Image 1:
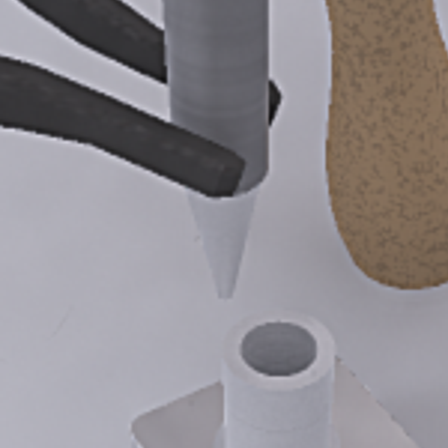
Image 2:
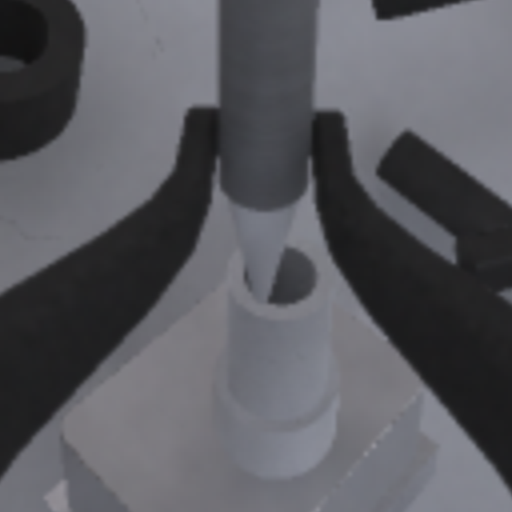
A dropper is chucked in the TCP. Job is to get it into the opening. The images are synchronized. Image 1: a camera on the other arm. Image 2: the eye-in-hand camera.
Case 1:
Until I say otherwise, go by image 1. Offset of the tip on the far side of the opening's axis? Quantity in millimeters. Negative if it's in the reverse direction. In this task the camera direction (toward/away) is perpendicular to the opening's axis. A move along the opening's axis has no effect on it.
5.7
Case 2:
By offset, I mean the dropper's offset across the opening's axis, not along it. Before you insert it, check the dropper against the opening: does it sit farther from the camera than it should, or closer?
Farther
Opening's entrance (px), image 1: (279, 348)
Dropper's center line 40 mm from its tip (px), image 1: (217, 55)
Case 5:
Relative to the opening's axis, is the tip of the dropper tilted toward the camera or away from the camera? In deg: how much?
0 deg
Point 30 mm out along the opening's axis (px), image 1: (282, 188)
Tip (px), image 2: (260, 297)
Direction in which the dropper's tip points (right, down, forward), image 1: [-0.12, 0.69, 0.71]
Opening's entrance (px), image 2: (280, 274)
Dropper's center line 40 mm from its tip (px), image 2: (266, 77)
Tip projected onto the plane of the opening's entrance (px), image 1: (226, 322)
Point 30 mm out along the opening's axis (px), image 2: (286, 125)
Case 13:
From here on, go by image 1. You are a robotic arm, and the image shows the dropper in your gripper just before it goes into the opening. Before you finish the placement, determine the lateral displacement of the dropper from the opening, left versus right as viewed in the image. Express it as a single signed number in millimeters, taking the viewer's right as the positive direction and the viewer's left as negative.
-7.8 mm
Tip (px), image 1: (225, 294)
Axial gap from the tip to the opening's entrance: 5.7 mm
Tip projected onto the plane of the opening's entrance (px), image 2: (260, 324)
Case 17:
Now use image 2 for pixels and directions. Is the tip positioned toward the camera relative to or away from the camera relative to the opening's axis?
Toward
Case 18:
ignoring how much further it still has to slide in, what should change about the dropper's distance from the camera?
make it farther
